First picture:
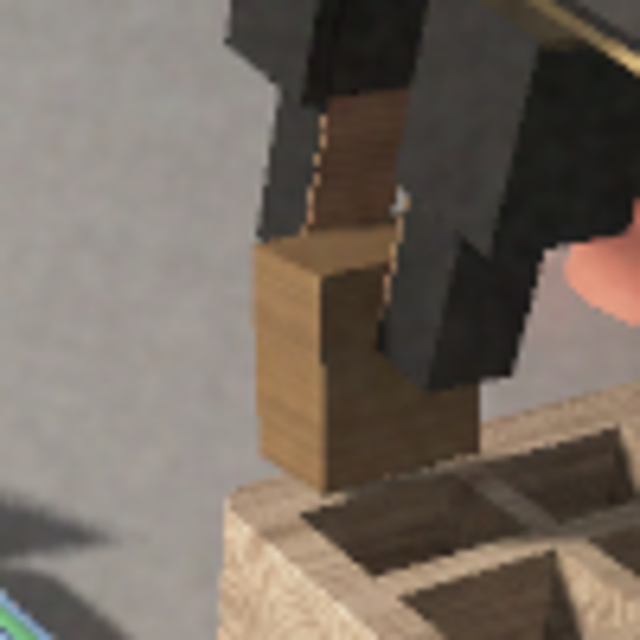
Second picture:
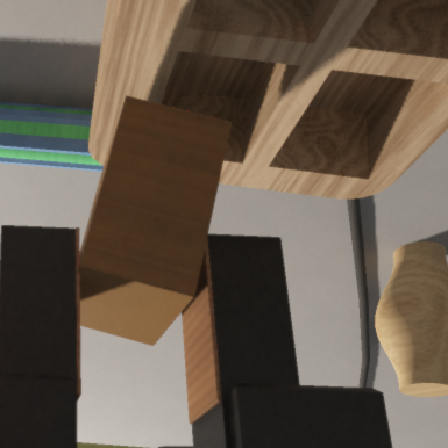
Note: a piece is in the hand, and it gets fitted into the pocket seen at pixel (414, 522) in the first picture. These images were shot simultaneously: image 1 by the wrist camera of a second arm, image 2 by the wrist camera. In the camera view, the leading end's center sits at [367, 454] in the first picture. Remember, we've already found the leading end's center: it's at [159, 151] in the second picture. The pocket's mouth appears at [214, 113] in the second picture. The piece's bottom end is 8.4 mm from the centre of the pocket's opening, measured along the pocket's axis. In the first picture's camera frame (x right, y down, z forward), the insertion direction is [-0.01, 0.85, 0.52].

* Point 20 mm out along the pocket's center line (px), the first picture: [427, 410]
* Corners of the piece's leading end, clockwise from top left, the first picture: [259, 455], [407, 415], [478, 453], [324, 497]
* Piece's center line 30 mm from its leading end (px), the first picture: [365, 273]
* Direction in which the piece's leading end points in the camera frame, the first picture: [0.07, 0.90, 0.43]
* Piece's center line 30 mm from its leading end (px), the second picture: [126, 286]
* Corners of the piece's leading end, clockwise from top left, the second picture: [126, 94], [232, 121], [187, 199], [100, 176]
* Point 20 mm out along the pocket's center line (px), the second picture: [208, 200]
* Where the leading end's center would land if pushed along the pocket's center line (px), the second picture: [162, 117]
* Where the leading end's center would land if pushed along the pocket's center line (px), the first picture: [363, 500]
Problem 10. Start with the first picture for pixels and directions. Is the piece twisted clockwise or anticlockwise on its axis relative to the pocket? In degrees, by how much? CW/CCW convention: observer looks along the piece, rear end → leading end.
Clockwise, 2°
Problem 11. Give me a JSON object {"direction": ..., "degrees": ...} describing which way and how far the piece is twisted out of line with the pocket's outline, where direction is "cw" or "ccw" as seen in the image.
{"direction": "cw", "degrees": 2}
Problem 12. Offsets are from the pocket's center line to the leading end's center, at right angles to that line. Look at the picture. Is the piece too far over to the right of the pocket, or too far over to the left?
left
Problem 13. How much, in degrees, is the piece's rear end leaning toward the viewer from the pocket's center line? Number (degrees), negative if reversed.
-5
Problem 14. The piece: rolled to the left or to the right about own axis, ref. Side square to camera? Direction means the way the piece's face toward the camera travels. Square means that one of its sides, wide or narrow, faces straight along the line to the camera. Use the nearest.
Right
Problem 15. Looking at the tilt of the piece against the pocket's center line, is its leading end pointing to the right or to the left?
Right
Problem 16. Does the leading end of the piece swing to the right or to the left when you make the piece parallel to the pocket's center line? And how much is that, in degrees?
Left, 6°
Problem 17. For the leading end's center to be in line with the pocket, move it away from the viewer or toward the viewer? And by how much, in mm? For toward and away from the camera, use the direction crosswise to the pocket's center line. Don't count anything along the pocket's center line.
Toward, 5 mm
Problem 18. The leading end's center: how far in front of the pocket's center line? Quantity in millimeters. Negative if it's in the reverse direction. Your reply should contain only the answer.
-5
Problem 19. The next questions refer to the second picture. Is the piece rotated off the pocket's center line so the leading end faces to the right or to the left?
Right
